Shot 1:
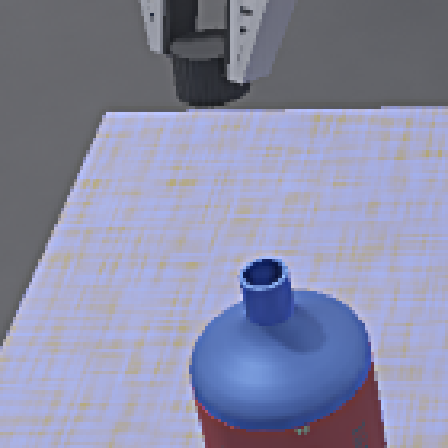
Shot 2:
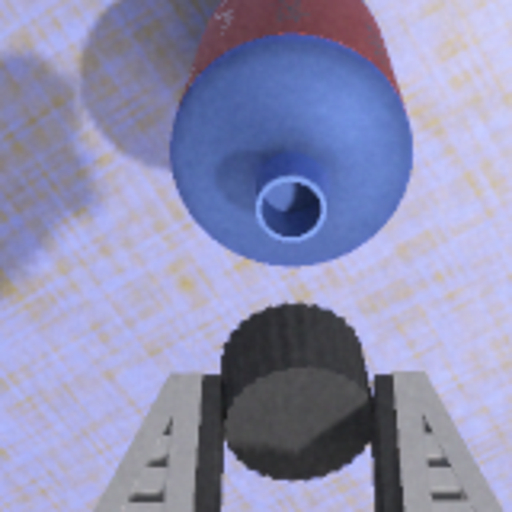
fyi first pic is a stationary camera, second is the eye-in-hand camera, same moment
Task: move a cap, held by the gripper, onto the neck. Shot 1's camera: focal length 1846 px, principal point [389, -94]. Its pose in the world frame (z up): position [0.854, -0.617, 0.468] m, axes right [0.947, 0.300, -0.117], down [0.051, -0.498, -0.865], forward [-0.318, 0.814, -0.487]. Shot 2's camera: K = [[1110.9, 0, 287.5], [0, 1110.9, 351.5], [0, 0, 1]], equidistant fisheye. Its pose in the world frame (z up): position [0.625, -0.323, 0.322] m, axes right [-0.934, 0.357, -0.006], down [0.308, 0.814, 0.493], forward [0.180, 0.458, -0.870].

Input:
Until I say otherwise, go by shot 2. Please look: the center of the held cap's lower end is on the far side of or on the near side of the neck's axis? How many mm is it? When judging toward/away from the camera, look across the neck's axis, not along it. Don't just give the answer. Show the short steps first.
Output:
Shot 2: leading end at [291, 360], neck at [291, 209]
Shot 1: leading end at [213, 90], neck at [263, 273]
Let g be the gap along the axis, d the offset away from shot 2's camera, and s the offset to the right in shot 2
s ≈ 0.3 mm
In shot 2 it looks 21.2 mm out along the axis: 0.38 g + 0.93 d = 21.2
In shot 1 it looks 50.3 mm out along the axis: 0.77 g + 0.41 d + 0.48 s = 50.3
Solving: g = 67.7 mm, d = -4.9 mm
So: 4.9 mm to the near side
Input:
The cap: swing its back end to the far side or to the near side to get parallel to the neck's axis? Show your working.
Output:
If it were straight, the cap would be seen about 30° from end-on
It's seen about 39° from end-on
Its back end leans 39 - 30 = 9° to the far side, so its leading end points to the near side
So: near side
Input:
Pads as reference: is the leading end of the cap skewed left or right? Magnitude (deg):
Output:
5 deg left
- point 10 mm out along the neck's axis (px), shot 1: [258, 246]
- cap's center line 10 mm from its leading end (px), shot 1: [209, 56]
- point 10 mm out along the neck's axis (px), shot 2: [291, 229]
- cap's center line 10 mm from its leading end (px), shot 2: [297, 407]
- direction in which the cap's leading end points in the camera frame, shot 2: [-0.07, -0.61, 0.79]
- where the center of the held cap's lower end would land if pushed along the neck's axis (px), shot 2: [292, 187]
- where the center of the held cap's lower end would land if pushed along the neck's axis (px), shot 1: [251, 282]
